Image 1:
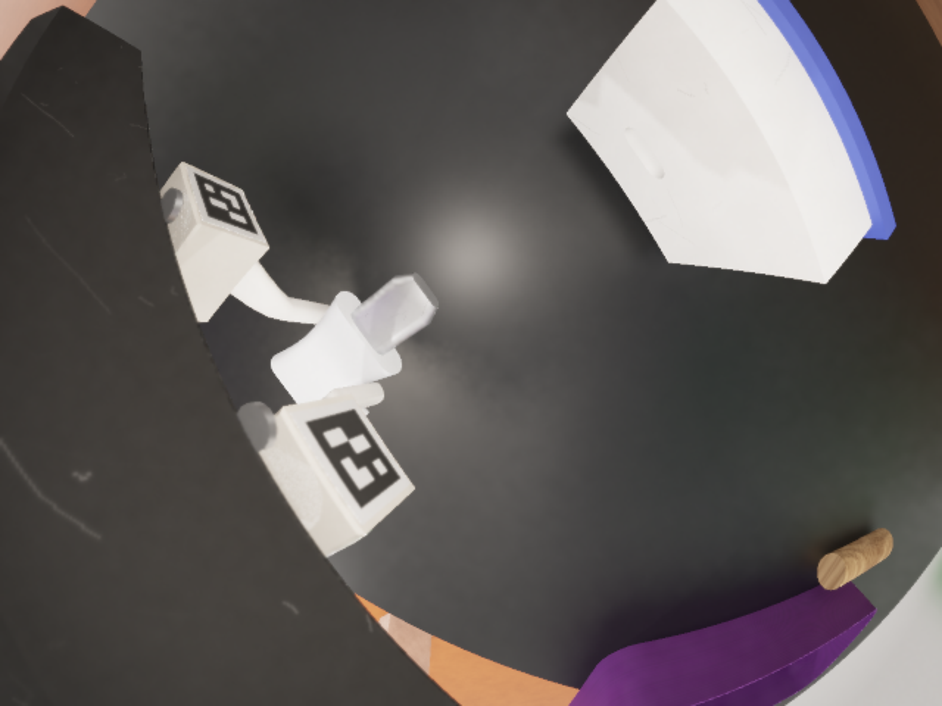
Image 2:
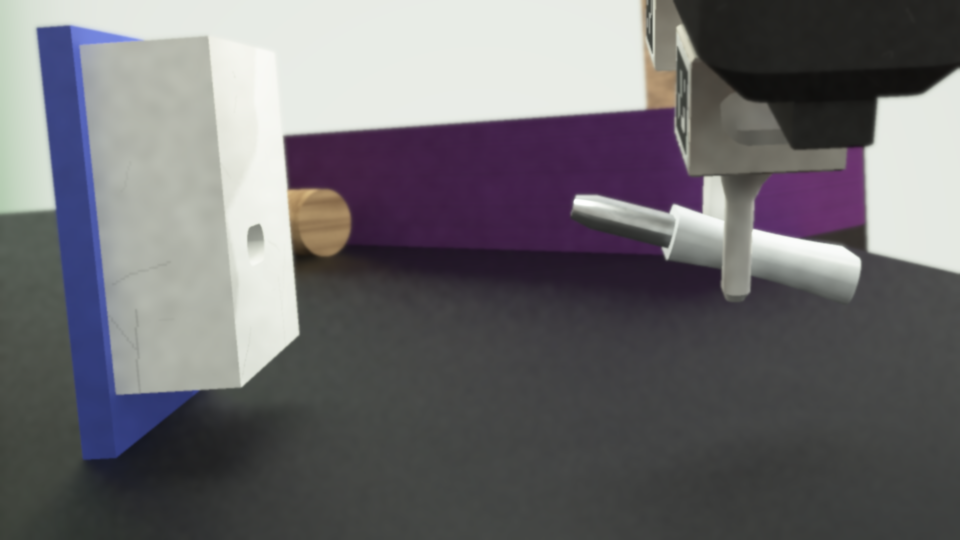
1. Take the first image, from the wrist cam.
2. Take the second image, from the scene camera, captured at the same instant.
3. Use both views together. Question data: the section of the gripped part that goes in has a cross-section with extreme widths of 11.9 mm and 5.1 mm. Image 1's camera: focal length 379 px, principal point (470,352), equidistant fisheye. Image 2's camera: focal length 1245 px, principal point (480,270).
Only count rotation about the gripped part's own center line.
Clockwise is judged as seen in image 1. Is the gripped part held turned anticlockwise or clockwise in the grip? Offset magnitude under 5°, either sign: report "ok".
anticlockwise

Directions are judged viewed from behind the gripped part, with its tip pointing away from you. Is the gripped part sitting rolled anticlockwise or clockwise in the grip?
clockwise

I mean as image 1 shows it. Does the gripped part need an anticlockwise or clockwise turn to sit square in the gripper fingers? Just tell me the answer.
clockwise
